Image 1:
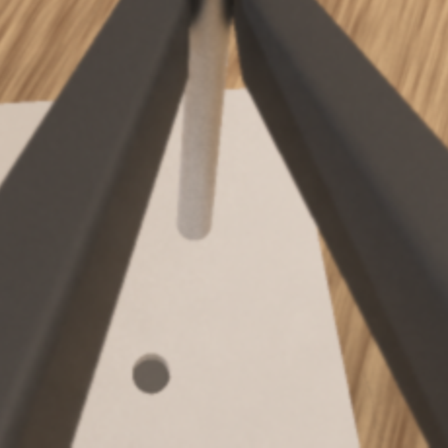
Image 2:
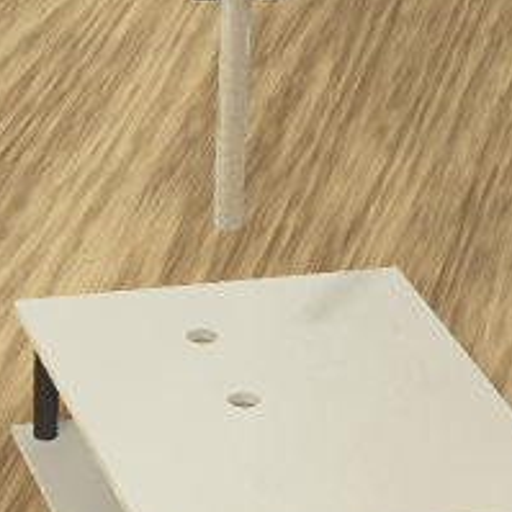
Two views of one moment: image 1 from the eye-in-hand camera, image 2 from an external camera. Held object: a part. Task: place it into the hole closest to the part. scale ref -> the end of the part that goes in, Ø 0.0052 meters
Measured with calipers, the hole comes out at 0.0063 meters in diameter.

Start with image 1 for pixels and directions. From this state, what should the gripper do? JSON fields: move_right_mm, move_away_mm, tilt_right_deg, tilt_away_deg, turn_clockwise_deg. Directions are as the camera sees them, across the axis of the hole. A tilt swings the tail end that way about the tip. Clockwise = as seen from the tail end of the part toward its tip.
{"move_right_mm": -5.2, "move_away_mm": -5.3, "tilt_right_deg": 0, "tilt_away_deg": 0, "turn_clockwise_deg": 0}
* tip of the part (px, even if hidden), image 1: [194, 225]
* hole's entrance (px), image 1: [151, 373]
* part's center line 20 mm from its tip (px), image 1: [200, 148]
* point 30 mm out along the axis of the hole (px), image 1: [154, 284]
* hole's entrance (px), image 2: [244, 399]
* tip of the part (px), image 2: [227, 226]
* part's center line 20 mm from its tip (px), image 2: [231, 122]
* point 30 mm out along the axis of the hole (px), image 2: [250, 251]
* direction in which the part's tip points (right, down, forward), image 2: [0.02, 0.91, 0.41]
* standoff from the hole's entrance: 38 mm
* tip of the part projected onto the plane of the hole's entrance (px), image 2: [219, 413]
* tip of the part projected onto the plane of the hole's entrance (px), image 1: [184, 342]
